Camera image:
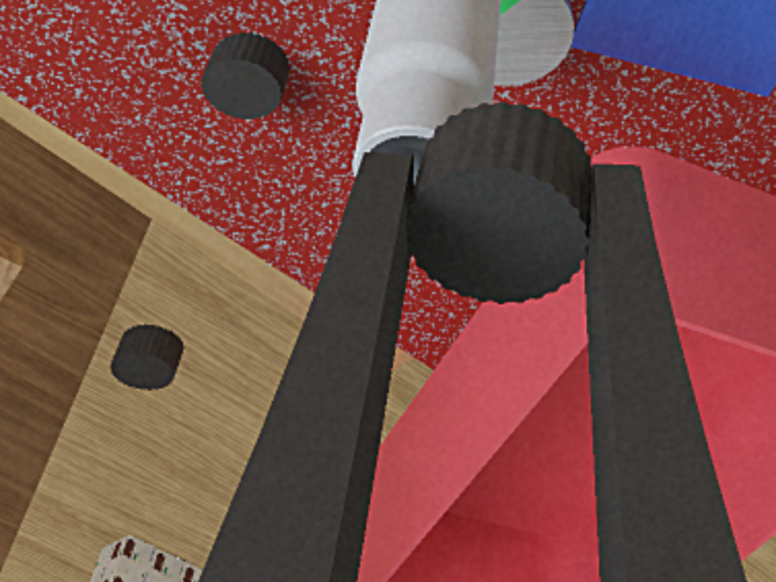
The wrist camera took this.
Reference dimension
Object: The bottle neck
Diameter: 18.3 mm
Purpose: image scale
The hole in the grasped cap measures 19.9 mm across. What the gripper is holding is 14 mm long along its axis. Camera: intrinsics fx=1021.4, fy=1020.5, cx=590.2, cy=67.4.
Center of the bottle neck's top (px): (412, 171)
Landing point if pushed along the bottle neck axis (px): (510, 133)

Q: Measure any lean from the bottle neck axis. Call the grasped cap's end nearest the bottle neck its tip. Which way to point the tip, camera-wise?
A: Toward the camera.

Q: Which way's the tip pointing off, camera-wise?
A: Away from the camera.
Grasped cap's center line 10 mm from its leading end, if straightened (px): (505, 222)
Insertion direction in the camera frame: [-0.03, -0.61, 0.79]

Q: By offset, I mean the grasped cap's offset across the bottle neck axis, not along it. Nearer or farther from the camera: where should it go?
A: farther
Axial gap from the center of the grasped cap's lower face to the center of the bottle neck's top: 8.1 mm
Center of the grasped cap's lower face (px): (508, 171)
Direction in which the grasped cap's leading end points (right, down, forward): [0.05, -0.56, 0.83]
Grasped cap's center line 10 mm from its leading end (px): (499, 218)
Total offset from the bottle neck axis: 17.2 mm
